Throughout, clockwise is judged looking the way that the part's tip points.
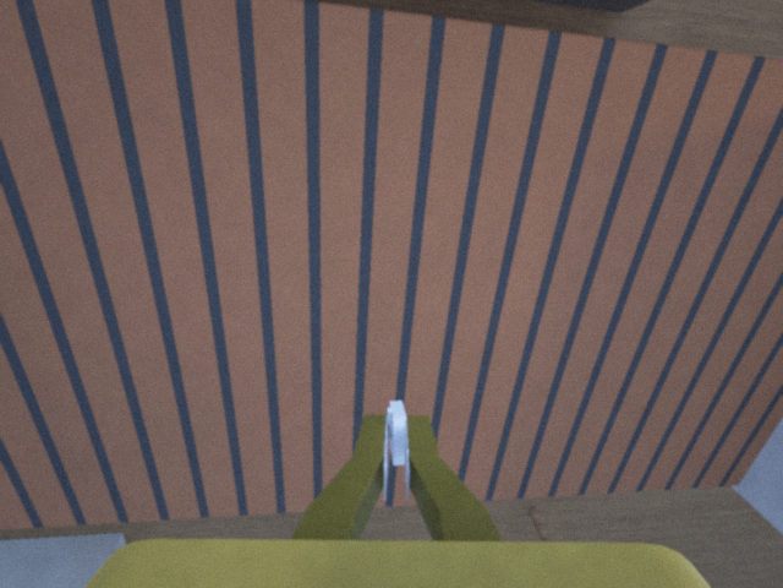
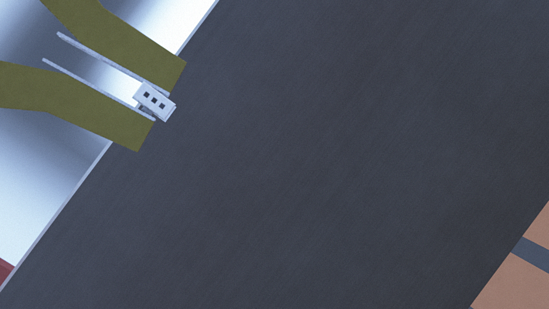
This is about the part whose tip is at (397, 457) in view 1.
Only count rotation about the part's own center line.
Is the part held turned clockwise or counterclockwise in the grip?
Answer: counterclockwise
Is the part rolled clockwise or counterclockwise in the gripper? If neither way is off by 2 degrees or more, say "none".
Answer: counterclockwise
